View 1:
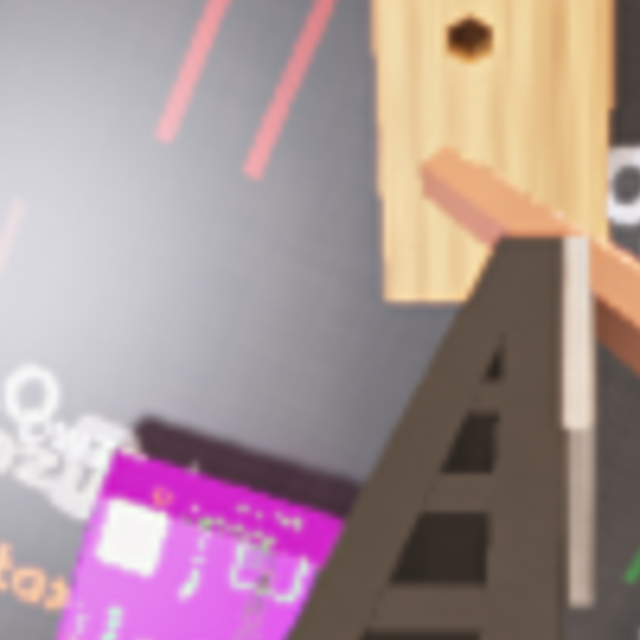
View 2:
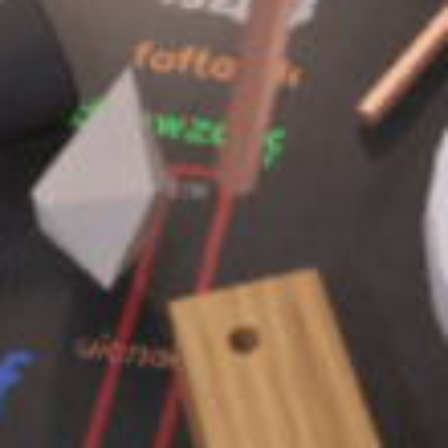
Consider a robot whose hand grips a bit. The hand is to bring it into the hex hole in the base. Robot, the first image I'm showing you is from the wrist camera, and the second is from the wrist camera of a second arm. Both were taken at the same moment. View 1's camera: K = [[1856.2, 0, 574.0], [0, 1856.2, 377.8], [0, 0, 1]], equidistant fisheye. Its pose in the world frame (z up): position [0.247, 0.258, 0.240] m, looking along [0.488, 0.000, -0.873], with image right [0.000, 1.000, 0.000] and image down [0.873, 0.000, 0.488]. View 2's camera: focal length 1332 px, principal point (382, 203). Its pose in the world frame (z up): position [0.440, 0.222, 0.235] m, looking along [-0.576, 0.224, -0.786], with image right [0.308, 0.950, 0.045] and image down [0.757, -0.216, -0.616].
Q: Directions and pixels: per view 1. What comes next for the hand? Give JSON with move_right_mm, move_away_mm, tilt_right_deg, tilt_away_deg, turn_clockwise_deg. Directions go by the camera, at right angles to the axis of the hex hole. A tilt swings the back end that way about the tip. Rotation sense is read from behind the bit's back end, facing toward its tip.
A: {"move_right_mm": 0.1, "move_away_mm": 0.7, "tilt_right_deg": -13, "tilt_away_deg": 16, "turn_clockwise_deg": 0}
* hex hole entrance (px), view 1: (469, 40)
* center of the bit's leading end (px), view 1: (447, 176)
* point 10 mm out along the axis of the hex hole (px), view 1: (465, 69)
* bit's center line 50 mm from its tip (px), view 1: (597, 285)
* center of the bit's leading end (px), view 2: (233, 185)
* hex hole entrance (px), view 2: (244, 339)
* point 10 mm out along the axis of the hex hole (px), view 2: (242, 307)
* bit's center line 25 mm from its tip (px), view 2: (263, 40)
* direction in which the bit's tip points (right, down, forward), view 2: [-0.23, 0.81, 0.54]
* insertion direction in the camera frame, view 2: [-0.05, 0.62, 0.79]
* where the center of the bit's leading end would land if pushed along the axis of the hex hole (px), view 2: (243, 336)
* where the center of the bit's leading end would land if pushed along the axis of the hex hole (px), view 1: (470, 34)
